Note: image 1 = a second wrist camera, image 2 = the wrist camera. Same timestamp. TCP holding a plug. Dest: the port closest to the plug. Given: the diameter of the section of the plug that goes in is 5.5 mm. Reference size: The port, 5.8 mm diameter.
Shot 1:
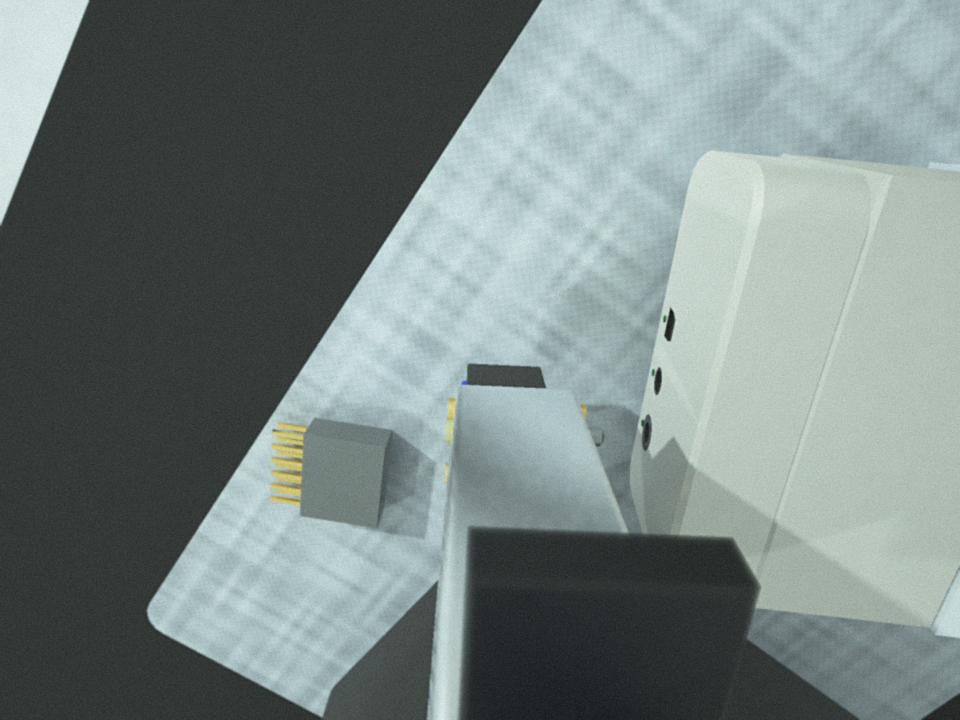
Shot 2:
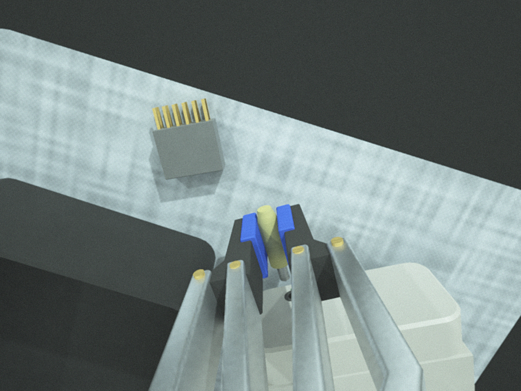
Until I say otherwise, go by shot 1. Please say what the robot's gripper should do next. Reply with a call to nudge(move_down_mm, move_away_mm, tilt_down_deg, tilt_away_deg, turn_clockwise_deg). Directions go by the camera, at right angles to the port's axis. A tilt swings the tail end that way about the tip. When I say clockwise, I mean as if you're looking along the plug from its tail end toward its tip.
nudge(-2.5, 0.1, -4, 2, 0)
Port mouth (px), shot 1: [646, 432]
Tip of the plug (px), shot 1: [602, 436]
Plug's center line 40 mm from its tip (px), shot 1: [459, 430]
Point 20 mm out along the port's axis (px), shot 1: [575, 424]
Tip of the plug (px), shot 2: [285, 279]
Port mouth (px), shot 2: [293, 295]
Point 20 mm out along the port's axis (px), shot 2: [286, 264]
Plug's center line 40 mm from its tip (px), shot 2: [266, 214]
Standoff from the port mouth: 12.1 mm
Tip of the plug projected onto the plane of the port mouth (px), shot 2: [289, 297]
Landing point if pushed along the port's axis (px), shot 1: [646, 441]
